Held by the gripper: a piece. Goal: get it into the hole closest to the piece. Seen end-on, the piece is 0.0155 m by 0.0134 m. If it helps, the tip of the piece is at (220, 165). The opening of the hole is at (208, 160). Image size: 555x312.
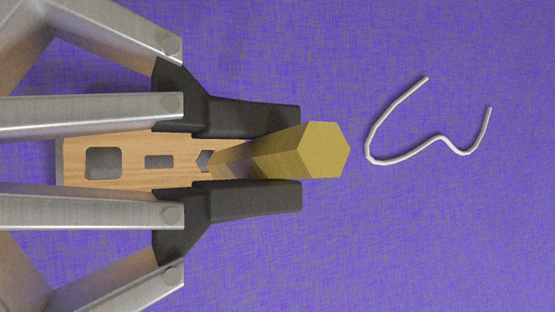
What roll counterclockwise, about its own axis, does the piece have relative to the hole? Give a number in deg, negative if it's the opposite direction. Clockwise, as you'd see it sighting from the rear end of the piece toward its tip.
0
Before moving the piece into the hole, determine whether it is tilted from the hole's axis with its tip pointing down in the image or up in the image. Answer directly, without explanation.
down
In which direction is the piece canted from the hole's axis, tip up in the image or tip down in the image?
down
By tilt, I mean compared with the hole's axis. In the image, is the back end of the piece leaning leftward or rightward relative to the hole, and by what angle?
Rightward, 2°
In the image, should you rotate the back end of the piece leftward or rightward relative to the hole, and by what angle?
Leftward, 2°
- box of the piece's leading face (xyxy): [206, 152, 234, 178]
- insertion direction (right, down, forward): [-0.40, -0.02, 0.91]
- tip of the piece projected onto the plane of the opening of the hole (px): (207, 161)
